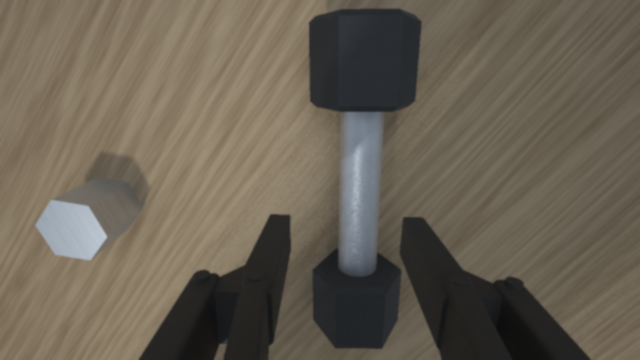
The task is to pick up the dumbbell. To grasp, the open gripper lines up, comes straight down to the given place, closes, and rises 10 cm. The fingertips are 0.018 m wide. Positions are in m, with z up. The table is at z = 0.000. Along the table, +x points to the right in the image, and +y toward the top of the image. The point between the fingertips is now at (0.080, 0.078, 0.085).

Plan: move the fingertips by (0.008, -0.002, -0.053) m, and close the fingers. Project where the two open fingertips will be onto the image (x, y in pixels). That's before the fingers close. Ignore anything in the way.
(313, 194) and (395, 196)

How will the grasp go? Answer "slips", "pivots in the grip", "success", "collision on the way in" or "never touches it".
slips
